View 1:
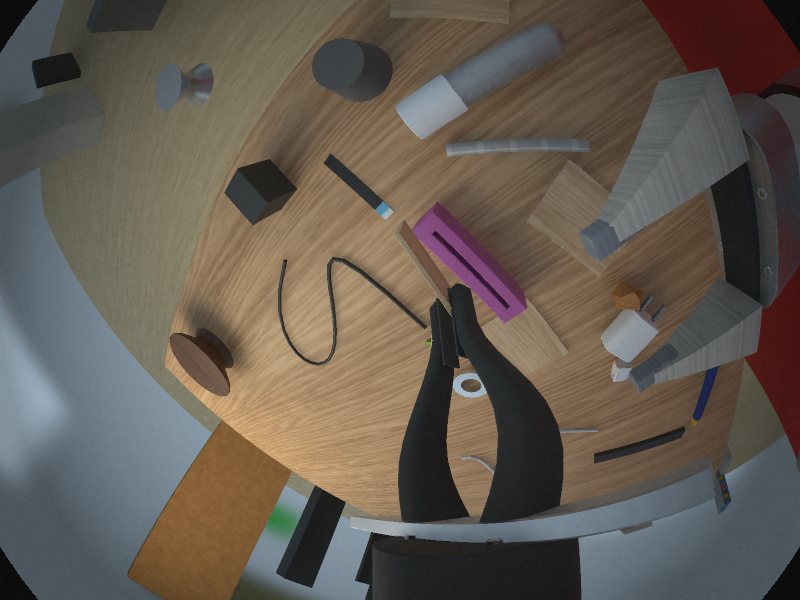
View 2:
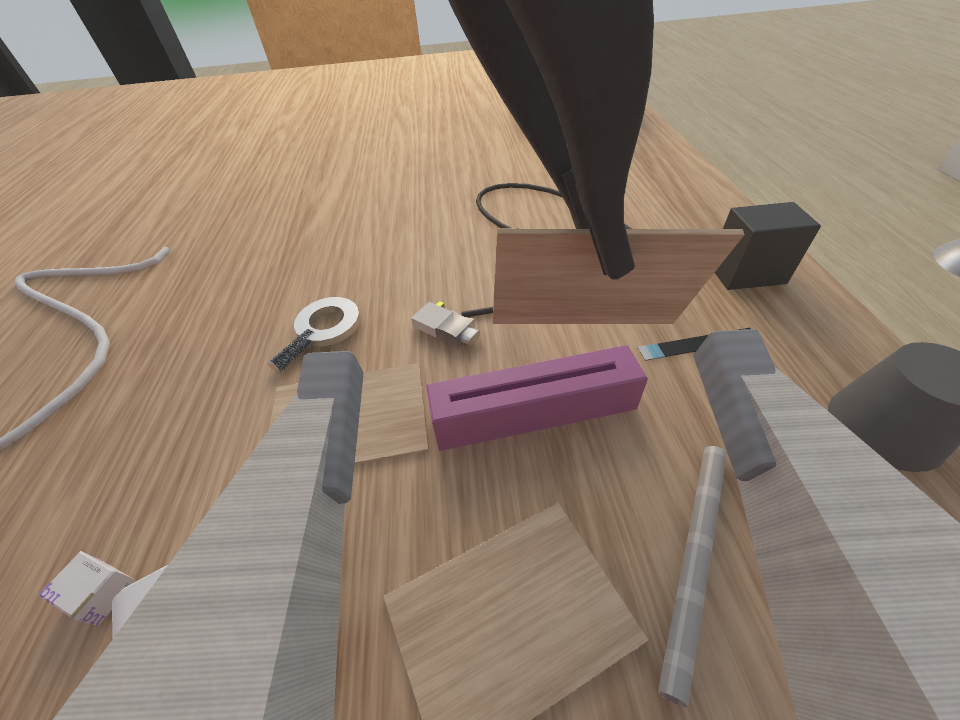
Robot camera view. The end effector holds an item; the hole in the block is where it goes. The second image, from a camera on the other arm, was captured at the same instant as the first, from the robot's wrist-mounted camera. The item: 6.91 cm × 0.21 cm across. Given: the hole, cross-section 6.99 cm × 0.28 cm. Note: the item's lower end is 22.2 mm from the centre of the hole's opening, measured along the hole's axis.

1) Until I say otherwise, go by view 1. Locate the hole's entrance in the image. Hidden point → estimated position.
[474, 272]
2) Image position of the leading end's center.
[439, 273]
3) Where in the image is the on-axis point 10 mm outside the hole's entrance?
[473, 279]
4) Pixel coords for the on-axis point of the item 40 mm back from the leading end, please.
[446, 299]
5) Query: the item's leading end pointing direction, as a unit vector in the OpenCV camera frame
[0.05, -0.36, 0.93]
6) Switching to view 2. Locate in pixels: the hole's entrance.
[534, 381]
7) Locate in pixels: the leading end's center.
[582, 321]
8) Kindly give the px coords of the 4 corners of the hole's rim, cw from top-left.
[450, 395], [614, 362], [616, 367], [451, 400]
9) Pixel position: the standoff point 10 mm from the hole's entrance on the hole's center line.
[535, 365]
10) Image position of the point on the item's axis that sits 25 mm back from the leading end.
[598, 283]
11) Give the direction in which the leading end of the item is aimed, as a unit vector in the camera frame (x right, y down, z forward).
[0.00, 0.43, 0.90]
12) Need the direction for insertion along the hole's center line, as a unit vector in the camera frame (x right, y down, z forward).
[0.06, 0.67, 0.74]
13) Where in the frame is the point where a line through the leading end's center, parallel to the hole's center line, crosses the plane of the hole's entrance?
[576, 360]
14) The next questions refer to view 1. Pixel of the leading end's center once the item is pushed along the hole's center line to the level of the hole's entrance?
[443, 256]
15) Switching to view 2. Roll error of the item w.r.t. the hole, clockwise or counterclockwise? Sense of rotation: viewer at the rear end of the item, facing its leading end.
clockwise
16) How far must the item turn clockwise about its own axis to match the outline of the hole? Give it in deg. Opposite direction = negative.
-12.2
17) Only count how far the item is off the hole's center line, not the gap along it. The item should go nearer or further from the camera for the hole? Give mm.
Nearer, 14 mm.
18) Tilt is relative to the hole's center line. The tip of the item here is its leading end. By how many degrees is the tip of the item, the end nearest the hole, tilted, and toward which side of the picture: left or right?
6.5° to the left
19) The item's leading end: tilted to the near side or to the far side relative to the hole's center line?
far side
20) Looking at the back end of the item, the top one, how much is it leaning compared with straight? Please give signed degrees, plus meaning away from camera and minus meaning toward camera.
-15.5°
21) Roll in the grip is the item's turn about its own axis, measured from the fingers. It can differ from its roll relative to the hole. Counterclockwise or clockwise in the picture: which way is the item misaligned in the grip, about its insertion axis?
clockwise
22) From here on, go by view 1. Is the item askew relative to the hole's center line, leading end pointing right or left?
left
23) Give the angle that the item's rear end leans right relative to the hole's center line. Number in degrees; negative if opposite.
10.3
